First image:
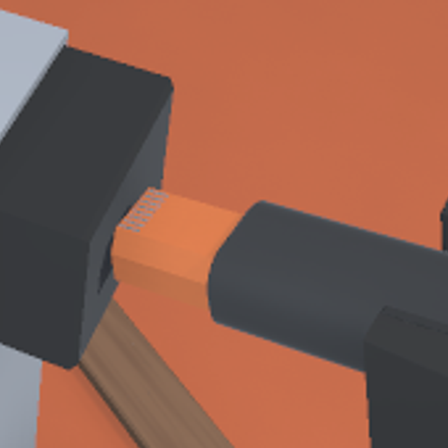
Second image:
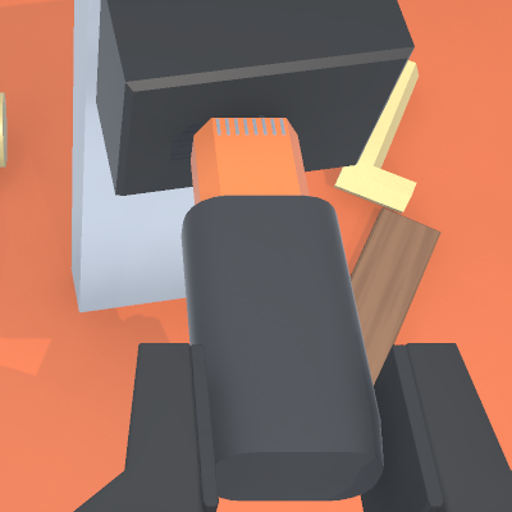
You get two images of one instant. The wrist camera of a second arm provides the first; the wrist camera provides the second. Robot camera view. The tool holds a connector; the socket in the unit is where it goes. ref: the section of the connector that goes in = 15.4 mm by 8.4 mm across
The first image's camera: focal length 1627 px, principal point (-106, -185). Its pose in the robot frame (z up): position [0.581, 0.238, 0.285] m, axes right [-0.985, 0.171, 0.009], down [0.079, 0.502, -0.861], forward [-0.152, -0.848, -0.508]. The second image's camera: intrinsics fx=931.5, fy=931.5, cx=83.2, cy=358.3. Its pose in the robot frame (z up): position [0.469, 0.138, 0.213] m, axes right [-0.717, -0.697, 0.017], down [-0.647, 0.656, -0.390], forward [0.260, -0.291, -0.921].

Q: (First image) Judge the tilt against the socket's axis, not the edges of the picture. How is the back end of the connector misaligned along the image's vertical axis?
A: Tilted up
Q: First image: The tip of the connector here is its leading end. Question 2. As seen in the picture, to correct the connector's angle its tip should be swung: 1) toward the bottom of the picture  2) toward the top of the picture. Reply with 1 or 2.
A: 2
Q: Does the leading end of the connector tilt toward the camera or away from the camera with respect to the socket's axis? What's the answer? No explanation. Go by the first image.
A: away
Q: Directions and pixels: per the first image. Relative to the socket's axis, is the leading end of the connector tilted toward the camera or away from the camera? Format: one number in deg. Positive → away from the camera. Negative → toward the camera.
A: 15
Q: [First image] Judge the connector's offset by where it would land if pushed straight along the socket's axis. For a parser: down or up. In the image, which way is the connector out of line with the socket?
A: up
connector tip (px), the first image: (134, 228)
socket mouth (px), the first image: (116, 243)
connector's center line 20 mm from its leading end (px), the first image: (250, 264)
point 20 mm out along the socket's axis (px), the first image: (240, 286)
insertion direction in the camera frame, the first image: [-0.89, -0.23, 0.38]
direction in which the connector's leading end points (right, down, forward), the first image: [-0.79, -0.12, 0.60]
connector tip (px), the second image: (244, 138)
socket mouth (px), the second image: (222, 137)
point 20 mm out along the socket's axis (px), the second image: (253, 251)
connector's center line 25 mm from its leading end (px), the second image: (263, 266)
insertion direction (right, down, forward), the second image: [-0.16, -0.91, 0.38]
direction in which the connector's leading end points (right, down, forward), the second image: [0.00, -0.82, 0.57]
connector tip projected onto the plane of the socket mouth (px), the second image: (241, 128)
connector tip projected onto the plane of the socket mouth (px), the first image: (123, 224)
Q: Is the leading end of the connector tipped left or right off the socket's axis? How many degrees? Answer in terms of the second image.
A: 5° right
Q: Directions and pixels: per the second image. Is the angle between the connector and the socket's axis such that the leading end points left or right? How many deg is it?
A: 5° right
